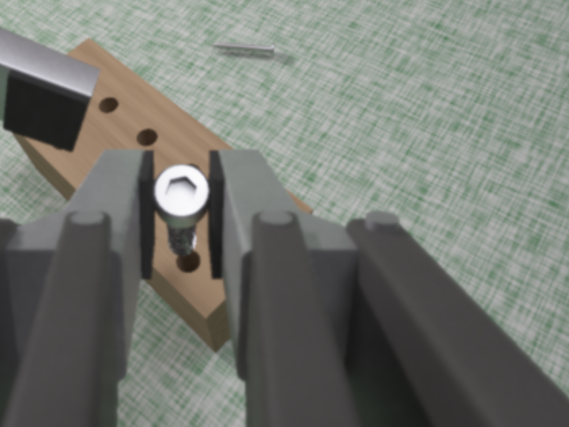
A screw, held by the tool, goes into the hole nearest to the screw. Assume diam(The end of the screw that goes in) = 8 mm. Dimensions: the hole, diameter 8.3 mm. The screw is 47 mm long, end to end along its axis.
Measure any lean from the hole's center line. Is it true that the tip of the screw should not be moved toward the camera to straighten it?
No
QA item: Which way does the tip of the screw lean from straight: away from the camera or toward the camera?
The tip leans 11° away from the camera.
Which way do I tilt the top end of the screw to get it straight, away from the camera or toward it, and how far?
Away from the camera, 11 degrees
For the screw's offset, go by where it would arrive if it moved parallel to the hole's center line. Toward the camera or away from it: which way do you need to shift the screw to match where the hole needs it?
Away
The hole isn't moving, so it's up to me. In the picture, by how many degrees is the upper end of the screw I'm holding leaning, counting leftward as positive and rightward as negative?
-4°
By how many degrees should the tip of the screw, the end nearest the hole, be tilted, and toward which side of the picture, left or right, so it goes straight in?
4° to the right
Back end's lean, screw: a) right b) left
a
